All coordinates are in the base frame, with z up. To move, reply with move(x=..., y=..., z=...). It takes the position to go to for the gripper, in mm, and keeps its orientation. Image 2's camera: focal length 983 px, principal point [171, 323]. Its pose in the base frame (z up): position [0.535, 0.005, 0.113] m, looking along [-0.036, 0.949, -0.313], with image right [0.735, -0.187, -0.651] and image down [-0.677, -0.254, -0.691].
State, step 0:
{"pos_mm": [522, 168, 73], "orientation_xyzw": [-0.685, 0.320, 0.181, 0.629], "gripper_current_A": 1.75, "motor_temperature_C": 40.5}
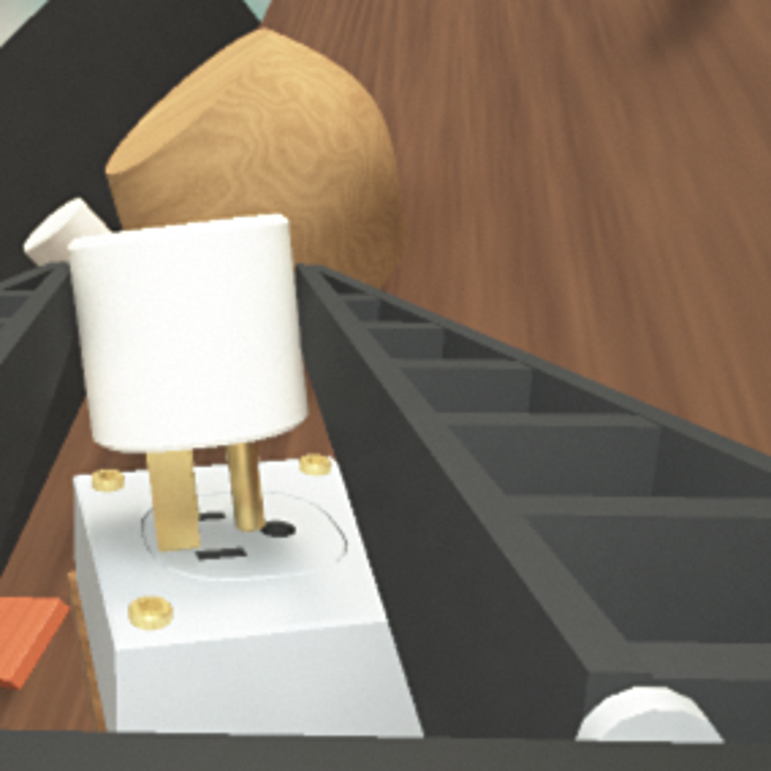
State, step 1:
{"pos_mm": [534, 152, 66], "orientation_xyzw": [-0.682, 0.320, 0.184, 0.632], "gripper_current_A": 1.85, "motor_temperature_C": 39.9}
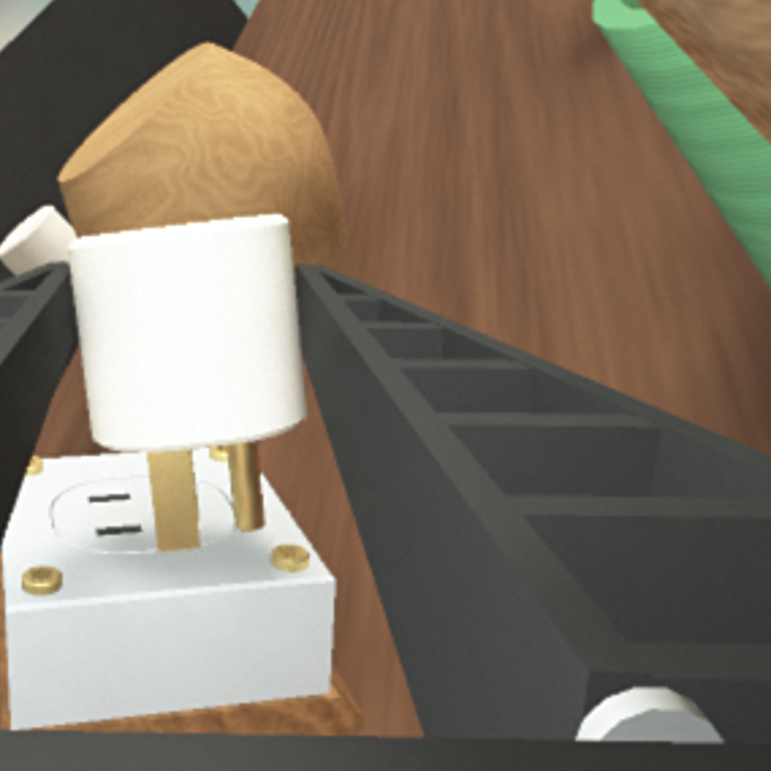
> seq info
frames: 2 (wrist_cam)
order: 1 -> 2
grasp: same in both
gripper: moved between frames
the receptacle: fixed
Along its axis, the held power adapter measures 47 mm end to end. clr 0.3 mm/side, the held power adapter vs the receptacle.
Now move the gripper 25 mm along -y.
move(x=534, y=127, z=66)
